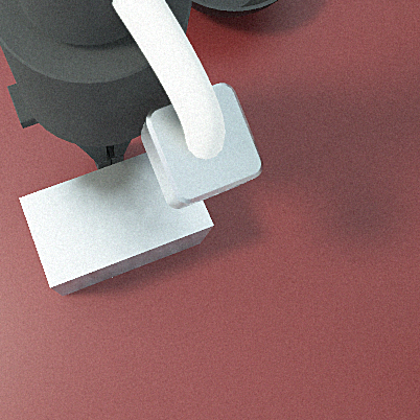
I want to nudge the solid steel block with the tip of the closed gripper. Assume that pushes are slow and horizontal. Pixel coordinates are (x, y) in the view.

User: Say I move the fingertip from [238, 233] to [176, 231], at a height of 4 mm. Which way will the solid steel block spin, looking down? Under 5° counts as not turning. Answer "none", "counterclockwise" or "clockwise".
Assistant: none
